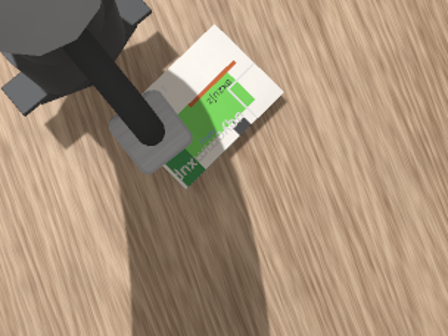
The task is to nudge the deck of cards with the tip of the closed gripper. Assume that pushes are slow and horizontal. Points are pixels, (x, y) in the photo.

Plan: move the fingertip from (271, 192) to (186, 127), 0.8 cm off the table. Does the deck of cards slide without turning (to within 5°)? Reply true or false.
false
